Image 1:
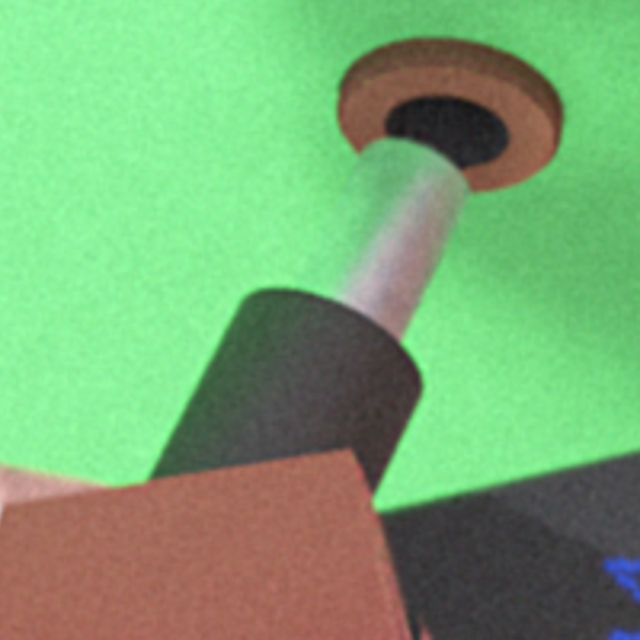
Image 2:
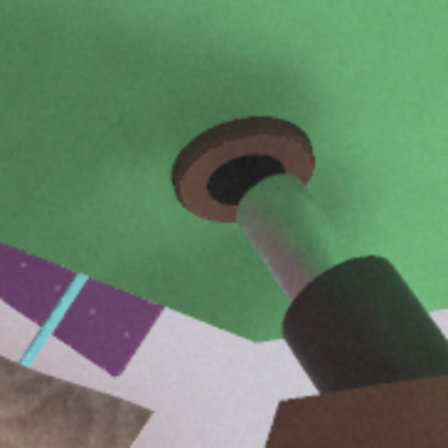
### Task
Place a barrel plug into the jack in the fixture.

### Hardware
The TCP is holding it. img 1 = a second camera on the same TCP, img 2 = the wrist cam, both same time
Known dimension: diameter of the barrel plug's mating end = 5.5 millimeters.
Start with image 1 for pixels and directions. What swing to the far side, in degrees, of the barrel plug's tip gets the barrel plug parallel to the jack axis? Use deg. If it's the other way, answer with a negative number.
2

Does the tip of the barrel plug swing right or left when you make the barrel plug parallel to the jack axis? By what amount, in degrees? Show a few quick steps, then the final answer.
Tip at (421, 164)
10 mm back along its center line: (337, 333)
If it were straight, that would be at (396, 346)
The difference has a component of 60.0 px left
At about 22.6 px/mm, that's 60.0 / 22.6 = 2.7 mm
Its back end leans asin(2.7 / 10) = 16° that way, so its tip points right
So: 16 deg left
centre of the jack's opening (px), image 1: (446, 131)
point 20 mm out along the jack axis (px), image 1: (396, 506)
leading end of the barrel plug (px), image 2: (264, 194)
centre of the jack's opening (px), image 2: (246, 179)
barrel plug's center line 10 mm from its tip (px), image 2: (332, 293)
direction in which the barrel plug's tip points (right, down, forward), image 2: [-0.46, -0.63, 0.63]
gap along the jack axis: 1.9 mm
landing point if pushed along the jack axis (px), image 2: (258, 174)
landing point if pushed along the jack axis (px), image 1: (426, 132)
